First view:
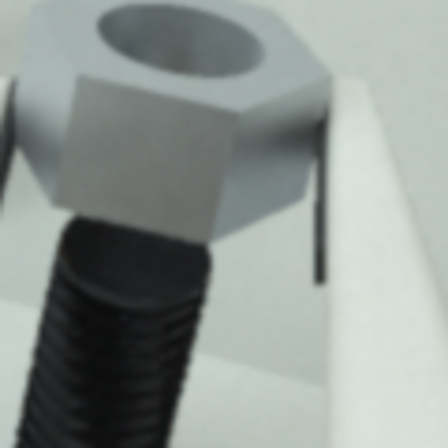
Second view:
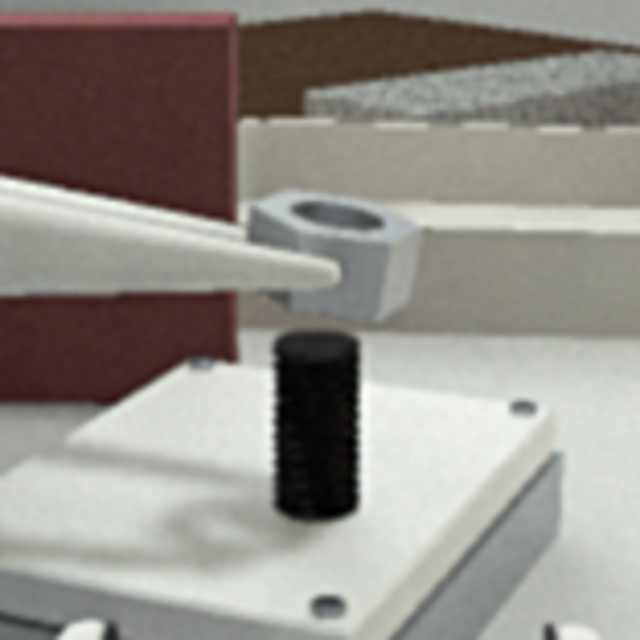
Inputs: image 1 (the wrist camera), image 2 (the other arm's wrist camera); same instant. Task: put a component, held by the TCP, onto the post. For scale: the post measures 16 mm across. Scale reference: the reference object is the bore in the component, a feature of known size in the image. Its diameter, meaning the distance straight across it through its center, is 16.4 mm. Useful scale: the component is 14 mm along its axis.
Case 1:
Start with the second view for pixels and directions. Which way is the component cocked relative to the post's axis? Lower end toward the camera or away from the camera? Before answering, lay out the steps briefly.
If it were straight, the component would be seen about 74° from end-on
It's seen about 73° from end-on
Its upper end leans 74 - 73 = 1° toward the camera, so its lower end points away from the camera
So: Away
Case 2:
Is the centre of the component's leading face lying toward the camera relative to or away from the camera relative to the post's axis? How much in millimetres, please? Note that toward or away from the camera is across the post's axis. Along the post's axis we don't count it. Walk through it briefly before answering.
The second view: lower end at (324, 292), post at (316, 341)
The first view: lower end at (155, 166), post at (137, 248)
Let g be the gap along the axis, d the offset away from the second view's camera, and s the offset to the right in the second view
s ≈ 1.3 mm
In the second view it looks 8.4 mm out along the axis: 0.96 g + 0.3 d = 8.4
In the first view it looks -0.1 mm across the axis (right is positive): -0.94 d - 0.33 s = -0.1
Solving: g = 8.9 mm, d = -0.4 mm
So: Toward, 0.4 mm
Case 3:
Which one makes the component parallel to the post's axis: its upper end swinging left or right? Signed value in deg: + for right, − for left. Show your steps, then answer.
Lower end at (324, 292)
10 mm back along its center line: (334, 236)
If it were straight, that would be at (324, 235)
The difference has a component of 9.5 px right
At about 5.94 px/mm, that's 9.5 / 5.94 = 1.6 mm
Its upper end leans asin(1.6 / 10) = 9° that way, so its lower end points left
So: -9
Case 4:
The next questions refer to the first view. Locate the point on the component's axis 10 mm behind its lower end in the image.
(174, 73)
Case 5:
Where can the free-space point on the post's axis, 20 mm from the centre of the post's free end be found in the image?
(176, 80)
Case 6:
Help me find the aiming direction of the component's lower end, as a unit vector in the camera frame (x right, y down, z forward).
[-0.21, 0.95, 0.25]
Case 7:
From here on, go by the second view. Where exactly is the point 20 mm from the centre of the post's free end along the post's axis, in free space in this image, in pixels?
(317, 228)
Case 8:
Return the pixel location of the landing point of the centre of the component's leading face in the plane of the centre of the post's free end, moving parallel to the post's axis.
(324, 342)
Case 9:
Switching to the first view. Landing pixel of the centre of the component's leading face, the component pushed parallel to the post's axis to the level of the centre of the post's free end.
(138, 239)
